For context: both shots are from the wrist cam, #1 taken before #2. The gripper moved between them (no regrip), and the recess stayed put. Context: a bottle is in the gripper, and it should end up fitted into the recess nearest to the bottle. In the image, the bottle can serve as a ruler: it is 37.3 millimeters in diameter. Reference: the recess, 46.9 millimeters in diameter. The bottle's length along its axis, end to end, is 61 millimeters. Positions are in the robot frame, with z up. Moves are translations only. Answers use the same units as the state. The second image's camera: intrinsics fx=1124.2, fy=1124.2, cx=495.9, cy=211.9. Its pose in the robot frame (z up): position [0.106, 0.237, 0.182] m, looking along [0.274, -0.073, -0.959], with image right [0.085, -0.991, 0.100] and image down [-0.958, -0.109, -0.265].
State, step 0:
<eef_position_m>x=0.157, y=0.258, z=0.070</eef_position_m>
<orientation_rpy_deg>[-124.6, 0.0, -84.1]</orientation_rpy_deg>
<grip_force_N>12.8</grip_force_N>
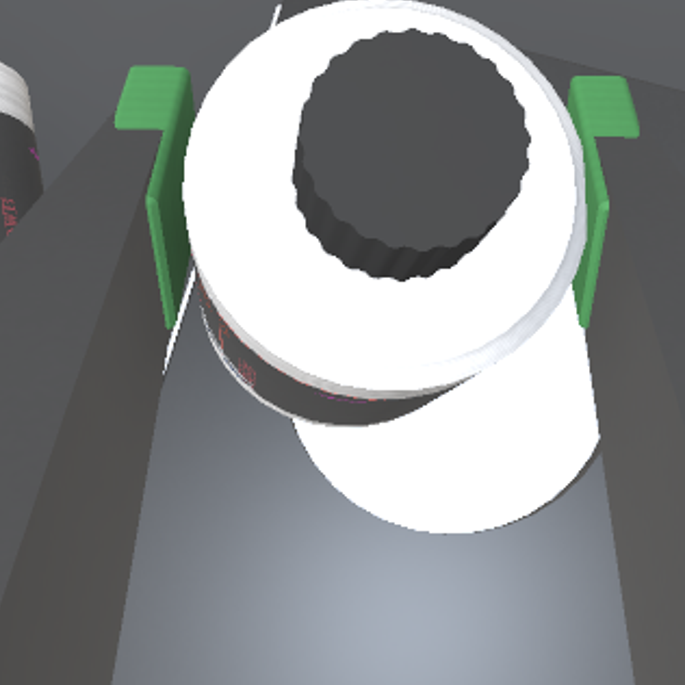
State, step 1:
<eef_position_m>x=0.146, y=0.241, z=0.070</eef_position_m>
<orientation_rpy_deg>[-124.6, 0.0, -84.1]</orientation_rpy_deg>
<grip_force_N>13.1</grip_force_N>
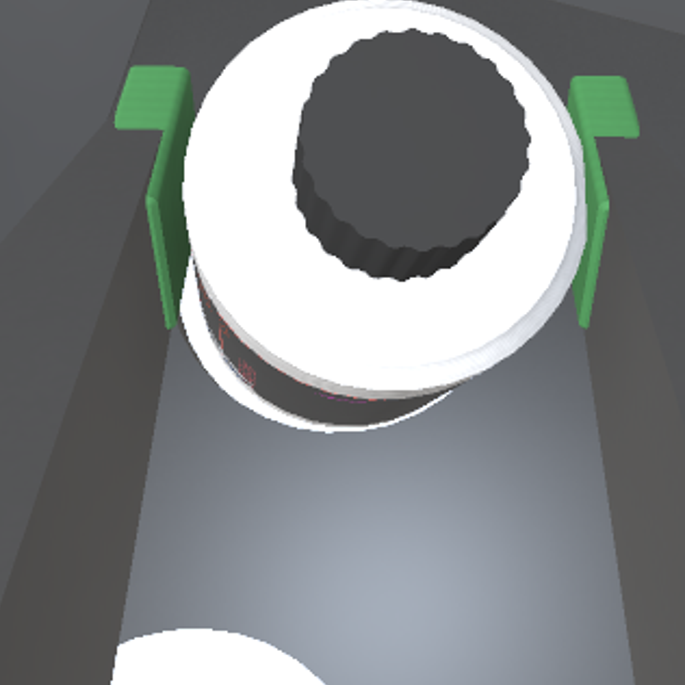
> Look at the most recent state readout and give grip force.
13.1 N

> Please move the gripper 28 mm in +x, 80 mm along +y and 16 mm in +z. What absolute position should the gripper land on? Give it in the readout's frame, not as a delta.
x=0.174, y=0.321, z=0.086

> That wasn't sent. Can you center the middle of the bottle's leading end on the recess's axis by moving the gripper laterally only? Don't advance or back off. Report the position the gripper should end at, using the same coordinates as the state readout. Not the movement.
x=0.151, y=0.242, z=0.070

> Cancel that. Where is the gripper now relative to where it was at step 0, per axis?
x=-0.011, y=-0.017, z=0.000
